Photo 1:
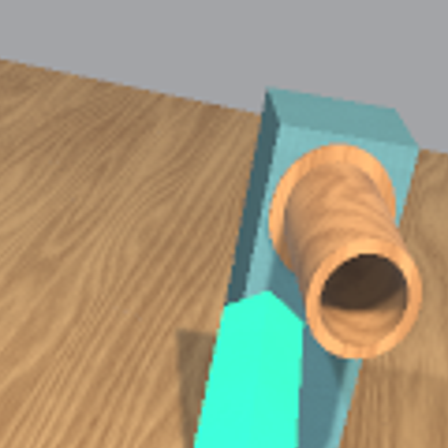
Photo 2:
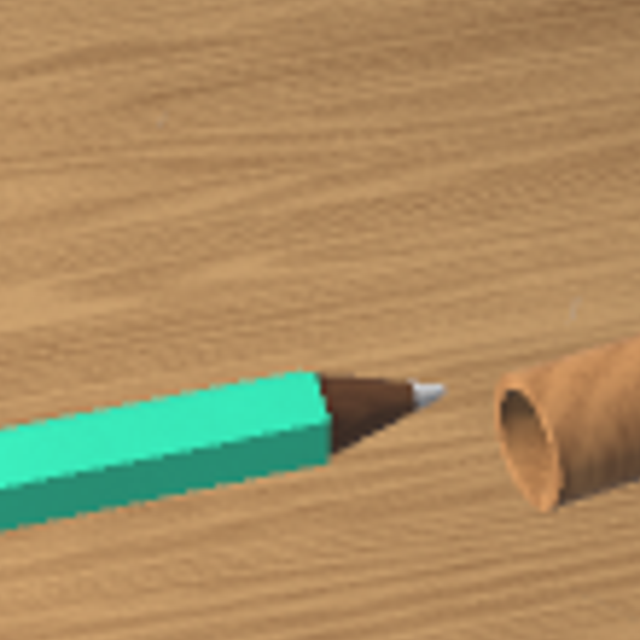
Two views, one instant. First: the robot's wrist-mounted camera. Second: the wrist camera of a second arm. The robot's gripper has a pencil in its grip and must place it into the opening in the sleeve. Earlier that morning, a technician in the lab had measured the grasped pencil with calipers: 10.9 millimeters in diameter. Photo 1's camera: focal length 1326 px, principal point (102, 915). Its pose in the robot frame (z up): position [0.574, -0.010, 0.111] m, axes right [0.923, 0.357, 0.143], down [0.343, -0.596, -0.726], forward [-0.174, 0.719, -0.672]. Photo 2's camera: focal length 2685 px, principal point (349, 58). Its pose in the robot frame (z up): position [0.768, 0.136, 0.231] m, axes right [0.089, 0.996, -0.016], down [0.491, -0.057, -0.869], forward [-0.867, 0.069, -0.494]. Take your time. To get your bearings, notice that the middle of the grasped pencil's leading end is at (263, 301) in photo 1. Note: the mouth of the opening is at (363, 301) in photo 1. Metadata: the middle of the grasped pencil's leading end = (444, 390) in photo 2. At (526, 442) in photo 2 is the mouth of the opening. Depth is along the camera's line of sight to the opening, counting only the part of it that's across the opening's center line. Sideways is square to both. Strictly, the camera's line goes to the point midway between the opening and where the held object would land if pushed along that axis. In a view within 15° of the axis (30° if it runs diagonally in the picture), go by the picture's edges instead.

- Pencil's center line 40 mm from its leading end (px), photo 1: (247, 418)
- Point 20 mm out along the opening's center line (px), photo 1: (385, 358)
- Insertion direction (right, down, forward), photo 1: [0.02, -0.68, 0.74]
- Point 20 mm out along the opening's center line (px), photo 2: (351, 496)
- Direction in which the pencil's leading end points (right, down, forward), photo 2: [0.95, -0.16, 0.27]
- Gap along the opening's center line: 2.9 mm
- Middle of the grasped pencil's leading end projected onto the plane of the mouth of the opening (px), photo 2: (468, 383)
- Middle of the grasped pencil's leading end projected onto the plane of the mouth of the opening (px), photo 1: (262, 294)
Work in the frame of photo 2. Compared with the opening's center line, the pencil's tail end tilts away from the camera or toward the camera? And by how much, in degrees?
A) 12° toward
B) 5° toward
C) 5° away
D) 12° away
C
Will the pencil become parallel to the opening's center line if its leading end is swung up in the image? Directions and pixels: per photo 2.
Yes
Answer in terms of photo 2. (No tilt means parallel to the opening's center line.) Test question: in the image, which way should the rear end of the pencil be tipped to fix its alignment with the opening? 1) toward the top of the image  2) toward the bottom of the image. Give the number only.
2
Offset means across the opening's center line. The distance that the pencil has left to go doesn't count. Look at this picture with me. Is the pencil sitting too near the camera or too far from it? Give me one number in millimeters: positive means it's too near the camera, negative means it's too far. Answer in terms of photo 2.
-10.6 mm
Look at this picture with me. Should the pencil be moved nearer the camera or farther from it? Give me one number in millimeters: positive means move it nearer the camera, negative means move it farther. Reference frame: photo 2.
+10.6 mm
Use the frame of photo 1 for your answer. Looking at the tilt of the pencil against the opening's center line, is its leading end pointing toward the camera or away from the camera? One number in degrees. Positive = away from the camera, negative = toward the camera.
4
